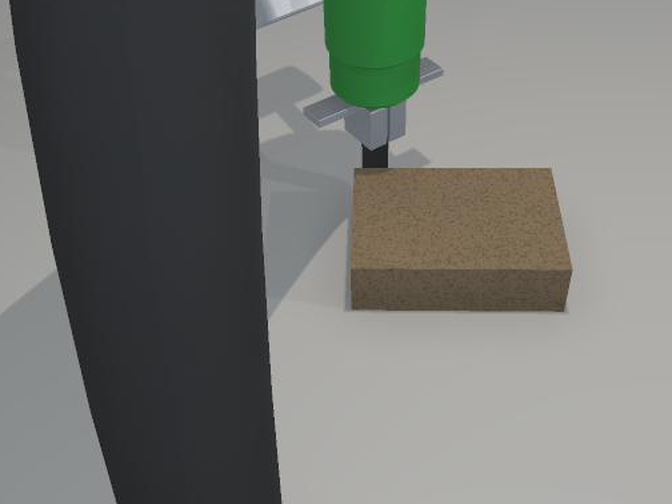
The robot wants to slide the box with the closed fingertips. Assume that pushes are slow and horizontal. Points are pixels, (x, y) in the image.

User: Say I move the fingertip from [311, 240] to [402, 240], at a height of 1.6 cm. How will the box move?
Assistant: It slides along with almost no turn.

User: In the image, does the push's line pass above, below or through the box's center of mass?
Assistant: Through it

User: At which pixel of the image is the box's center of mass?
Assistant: [454, 236]

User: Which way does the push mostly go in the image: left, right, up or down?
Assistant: right
